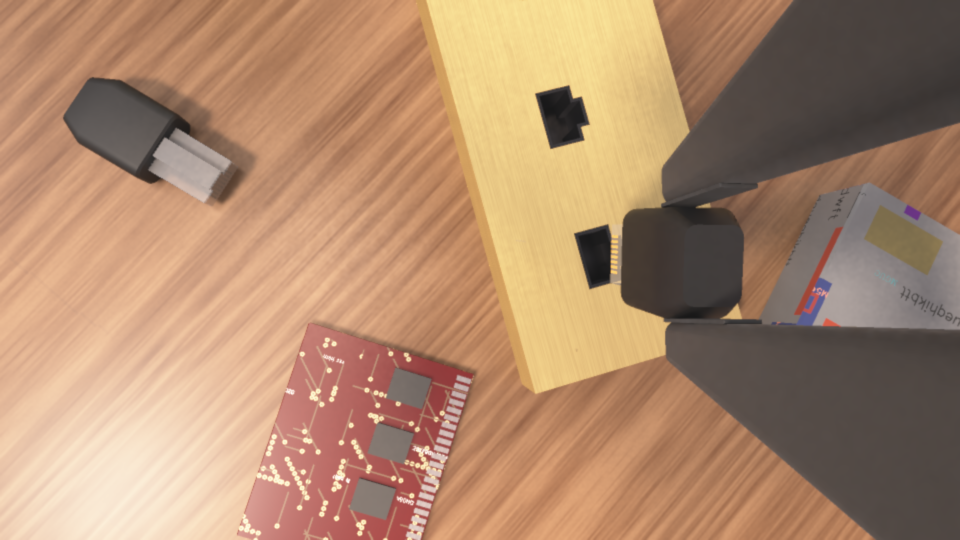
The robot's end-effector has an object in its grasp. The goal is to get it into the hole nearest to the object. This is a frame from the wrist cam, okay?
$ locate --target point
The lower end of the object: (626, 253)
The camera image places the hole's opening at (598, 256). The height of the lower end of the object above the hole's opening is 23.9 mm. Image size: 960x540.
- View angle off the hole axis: 17°
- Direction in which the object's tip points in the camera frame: [-0.14, -0.07, 0.99]
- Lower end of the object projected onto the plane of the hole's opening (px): (593, 260)
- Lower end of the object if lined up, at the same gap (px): (632, 249)
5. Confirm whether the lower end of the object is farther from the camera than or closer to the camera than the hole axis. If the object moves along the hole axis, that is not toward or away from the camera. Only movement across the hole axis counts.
Closer
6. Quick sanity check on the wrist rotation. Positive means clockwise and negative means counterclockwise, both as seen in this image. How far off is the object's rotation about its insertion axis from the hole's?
15°
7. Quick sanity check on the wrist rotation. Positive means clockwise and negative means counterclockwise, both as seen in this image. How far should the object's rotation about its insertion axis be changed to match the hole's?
-15°
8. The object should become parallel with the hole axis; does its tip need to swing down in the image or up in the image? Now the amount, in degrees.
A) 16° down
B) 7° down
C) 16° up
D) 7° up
B
